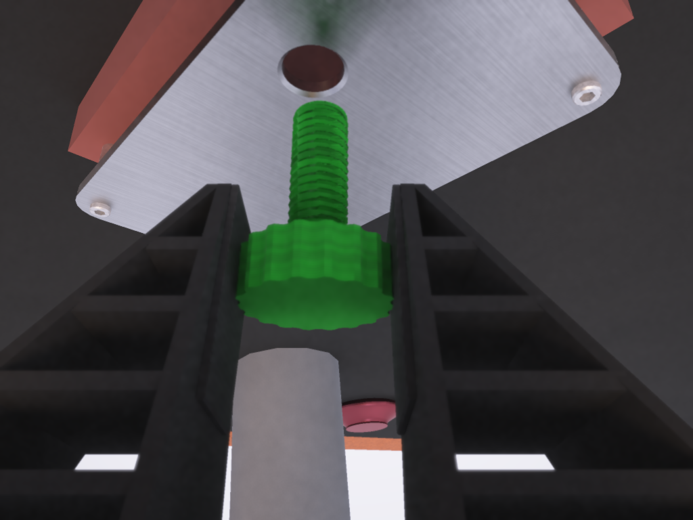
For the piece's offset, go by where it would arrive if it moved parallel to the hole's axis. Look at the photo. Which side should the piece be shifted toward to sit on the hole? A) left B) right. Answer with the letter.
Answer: A
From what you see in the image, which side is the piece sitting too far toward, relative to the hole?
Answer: The right
